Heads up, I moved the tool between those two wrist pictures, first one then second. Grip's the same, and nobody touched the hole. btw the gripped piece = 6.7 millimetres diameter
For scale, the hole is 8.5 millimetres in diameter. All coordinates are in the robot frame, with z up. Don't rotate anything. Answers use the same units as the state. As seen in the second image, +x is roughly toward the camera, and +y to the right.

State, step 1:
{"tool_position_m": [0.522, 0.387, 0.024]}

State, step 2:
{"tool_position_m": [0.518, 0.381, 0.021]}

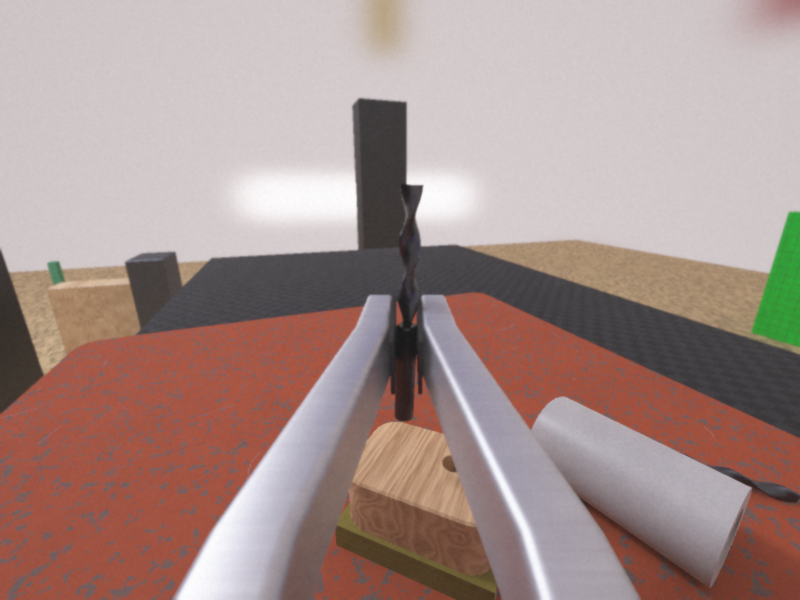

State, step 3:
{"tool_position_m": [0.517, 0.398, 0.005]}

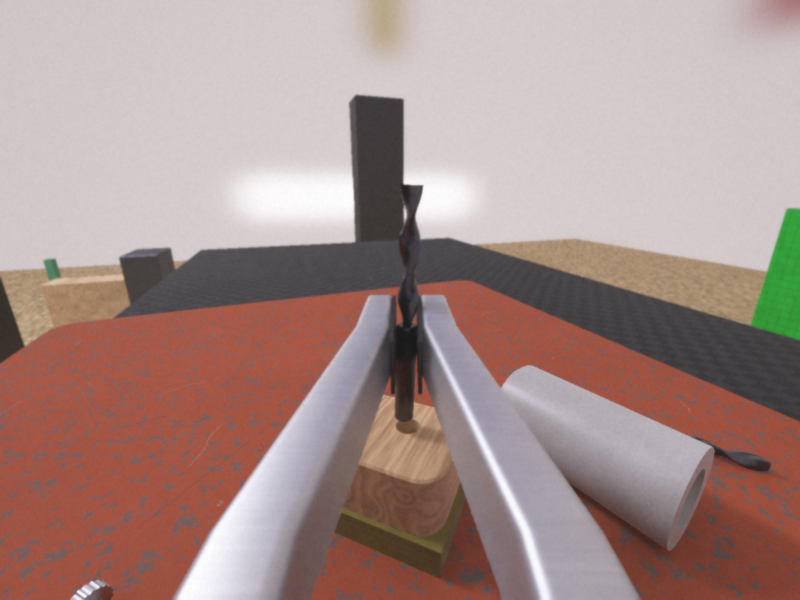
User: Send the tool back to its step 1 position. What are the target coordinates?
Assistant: [0.522, 0.387, 0.024]
